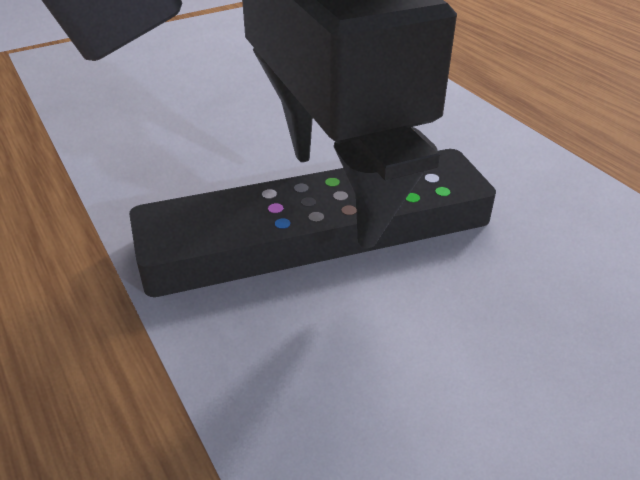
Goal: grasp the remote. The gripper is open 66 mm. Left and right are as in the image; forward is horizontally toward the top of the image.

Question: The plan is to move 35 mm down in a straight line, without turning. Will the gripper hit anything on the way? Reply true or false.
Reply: true
